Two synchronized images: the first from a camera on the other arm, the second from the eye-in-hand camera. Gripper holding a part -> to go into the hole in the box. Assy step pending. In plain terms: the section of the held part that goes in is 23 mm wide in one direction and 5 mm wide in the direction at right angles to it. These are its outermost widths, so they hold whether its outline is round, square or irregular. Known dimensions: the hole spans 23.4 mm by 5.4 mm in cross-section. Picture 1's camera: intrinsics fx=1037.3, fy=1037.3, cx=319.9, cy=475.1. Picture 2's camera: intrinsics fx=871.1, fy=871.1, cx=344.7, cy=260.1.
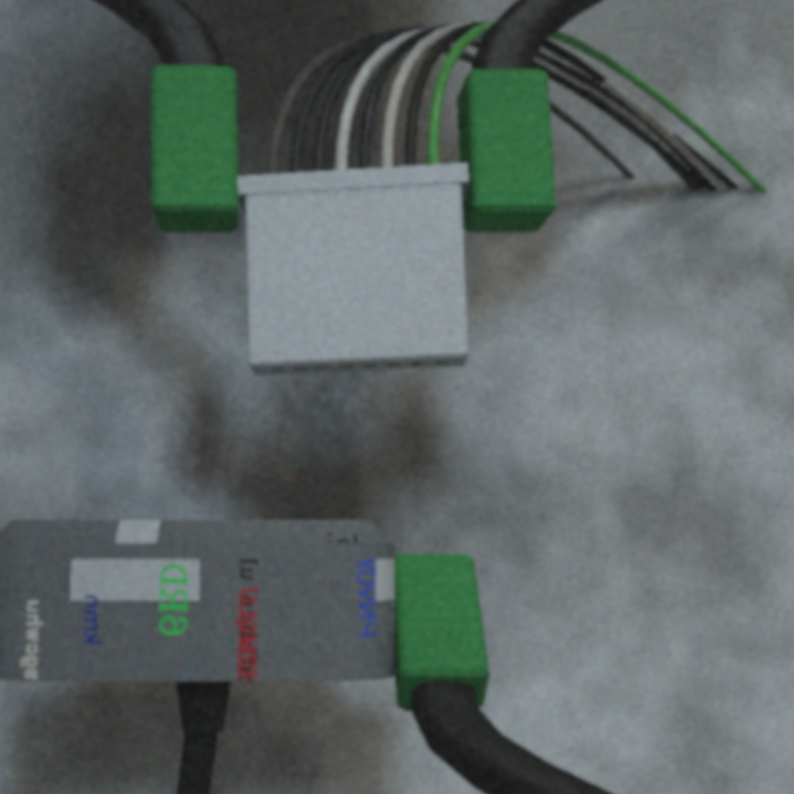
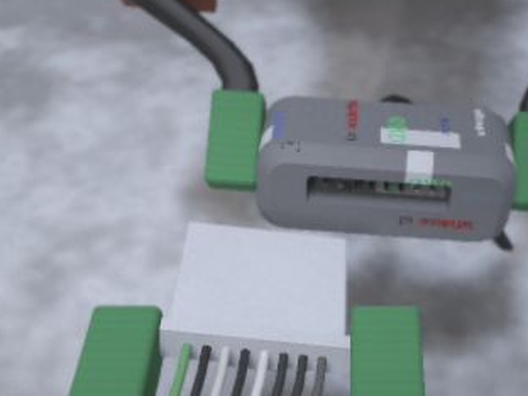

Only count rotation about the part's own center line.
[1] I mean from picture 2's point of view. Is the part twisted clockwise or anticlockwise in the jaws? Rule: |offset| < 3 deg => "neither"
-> Clockwise
